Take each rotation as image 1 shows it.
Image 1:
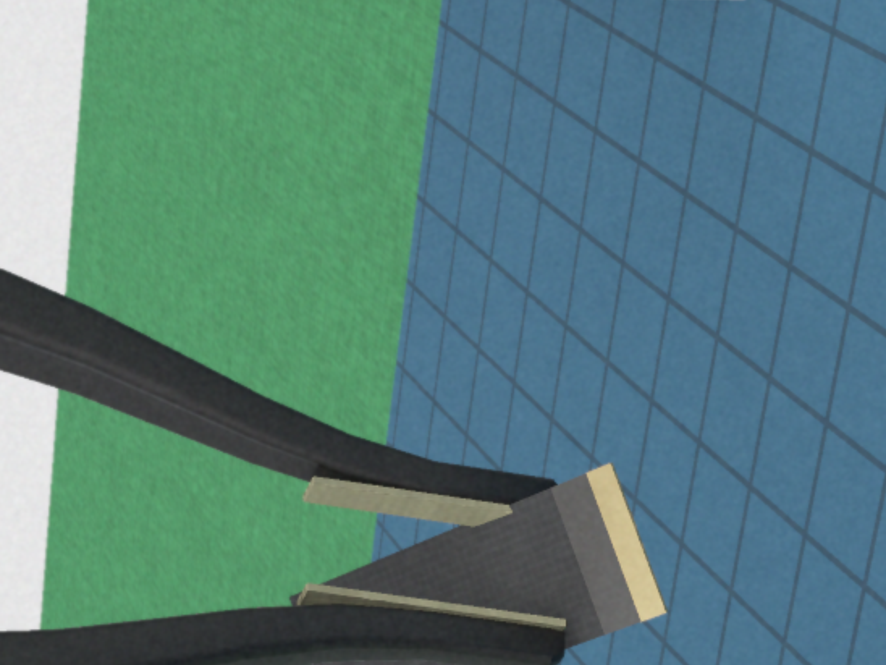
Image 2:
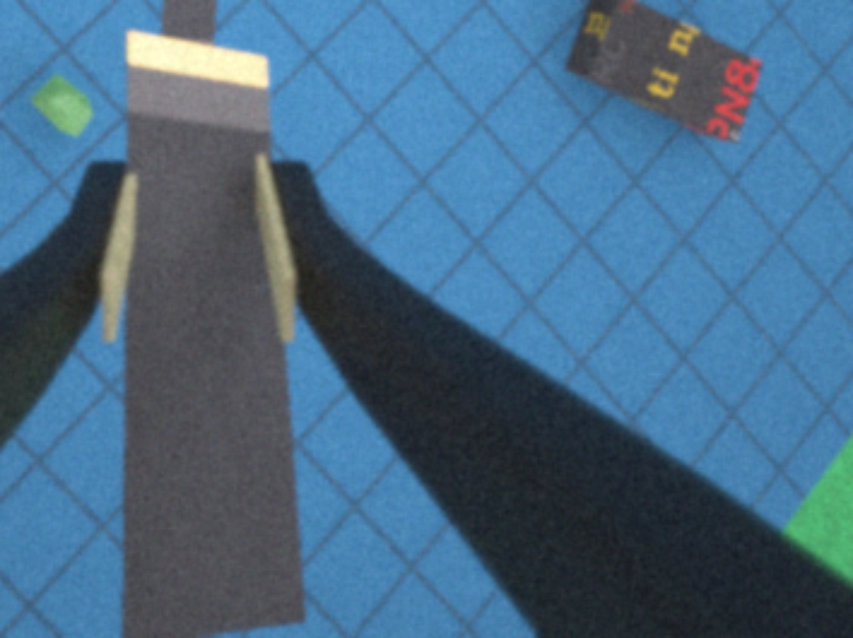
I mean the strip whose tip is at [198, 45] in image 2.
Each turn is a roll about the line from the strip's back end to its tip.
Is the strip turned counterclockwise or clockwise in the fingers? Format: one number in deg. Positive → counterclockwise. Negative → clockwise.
30

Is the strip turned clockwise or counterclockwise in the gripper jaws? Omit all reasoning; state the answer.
counterclockwise
